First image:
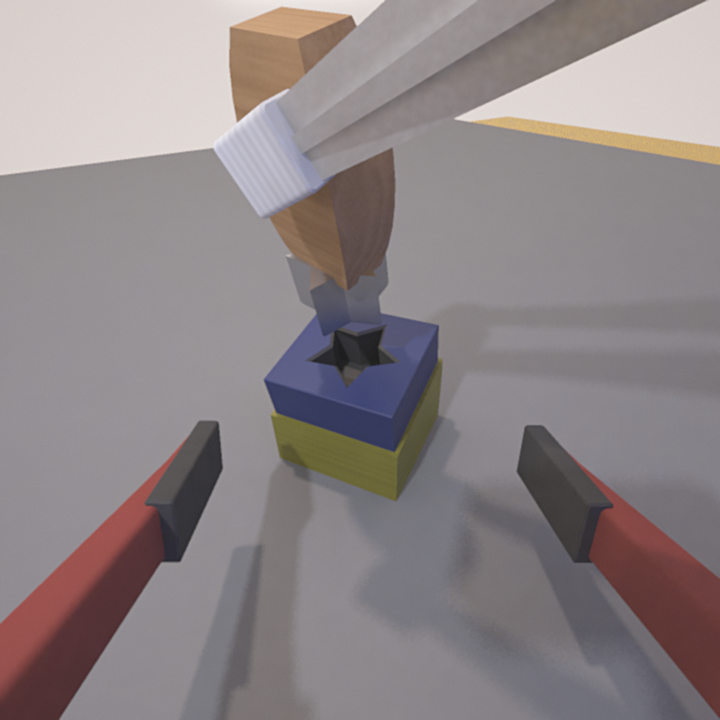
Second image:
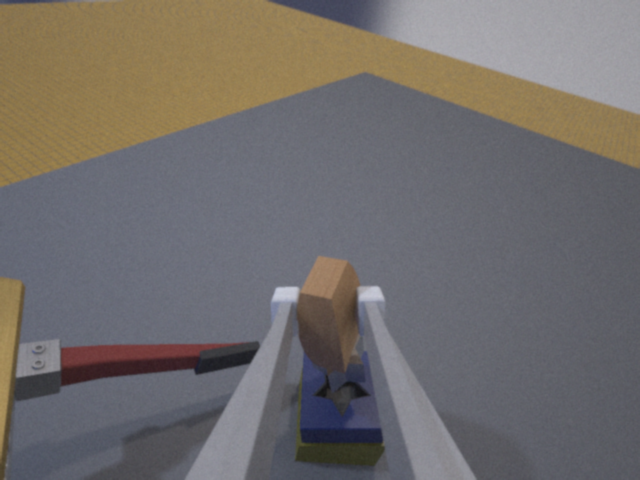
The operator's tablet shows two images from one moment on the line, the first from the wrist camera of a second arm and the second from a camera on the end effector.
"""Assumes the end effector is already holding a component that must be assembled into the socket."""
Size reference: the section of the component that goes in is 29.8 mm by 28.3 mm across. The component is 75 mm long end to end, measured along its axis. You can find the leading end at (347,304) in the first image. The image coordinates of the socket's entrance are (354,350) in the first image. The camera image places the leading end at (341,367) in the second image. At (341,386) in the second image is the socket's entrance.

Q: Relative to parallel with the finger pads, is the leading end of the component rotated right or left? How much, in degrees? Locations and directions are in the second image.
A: 7° right

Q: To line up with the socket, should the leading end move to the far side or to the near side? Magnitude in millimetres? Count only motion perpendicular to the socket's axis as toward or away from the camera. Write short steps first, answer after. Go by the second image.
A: The second image: leading end at (341,367), socket at (341,386)
The first image: leading end at (347,304), socket at (354,350)
Let g be the gap along the axis, d the offset away from the second image's camera, and s the offset to the right in the second image
s ≈ 0.0 mm
In the second image it looks 9.5 mm out along the axis: 0.47 g + 0.88 d = 9.5
In the first image it looks 15.1 mm out along the axis: 0.73 g + 0.39 d + 0.55 s = 15.1
Solving: g = 20.9 mm, d = -0.4 mm
=> 0.4 mm to the far side

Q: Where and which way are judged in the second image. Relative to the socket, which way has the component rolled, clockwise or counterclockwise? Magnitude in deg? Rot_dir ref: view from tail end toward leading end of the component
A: 20° clockwise

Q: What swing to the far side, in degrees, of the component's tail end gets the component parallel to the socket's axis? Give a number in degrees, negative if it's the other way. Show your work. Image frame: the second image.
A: Leading end at (341,367)
50 mm back along its center line: (331,312)
If it were straight, that would be at (343,309)
The difference has a component of 3.0 px to the near side
At about 1.73 px/mm, that's 3.0 / 1.73 = 1.7 mm
Its tail end leans asin(1.7 / 50) = 2° that way, so its leading end points to the far side
=> 2
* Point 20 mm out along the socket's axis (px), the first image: (347,305)
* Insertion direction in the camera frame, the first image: [0.10, 0.71, 0.70]
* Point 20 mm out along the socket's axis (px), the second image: (341,368)
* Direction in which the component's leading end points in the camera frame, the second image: [0.13, 0.74, 0.66]
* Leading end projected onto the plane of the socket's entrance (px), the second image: (341,386)
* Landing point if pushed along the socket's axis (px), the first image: (354,350)

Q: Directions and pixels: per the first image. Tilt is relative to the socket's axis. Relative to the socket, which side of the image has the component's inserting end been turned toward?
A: Right
